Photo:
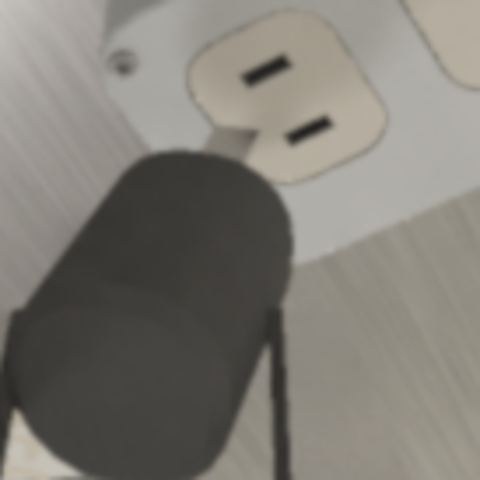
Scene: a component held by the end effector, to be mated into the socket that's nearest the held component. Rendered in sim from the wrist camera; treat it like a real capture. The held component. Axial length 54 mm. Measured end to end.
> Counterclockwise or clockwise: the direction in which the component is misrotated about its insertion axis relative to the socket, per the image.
clockwise
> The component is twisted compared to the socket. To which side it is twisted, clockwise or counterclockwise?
Clockwise
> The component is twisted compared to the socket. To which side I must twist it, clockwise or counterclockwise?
Counterclockwise
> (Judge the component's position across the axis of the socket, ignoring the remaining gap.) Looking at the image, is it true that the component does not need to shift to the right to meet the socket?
No
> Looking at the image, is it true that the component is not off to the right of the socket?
Yes
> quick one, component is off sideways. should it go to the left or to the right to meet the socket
to the right
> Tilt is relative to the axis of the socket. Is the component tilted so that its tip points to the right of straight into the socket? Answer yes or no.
yes
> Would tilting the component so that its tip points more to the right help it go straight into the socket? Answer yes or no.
no
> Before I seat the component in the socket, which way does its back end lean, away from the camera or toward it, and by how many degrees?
Toward the camera, by 13 degrees.
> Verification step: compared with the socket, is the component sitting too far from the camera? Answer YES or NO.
YES
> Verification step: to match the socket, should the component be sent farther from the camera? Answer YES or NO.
NO
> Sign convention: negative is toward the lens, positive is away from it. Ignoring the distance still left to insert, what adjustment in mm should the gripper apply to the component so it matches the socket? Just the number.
-5
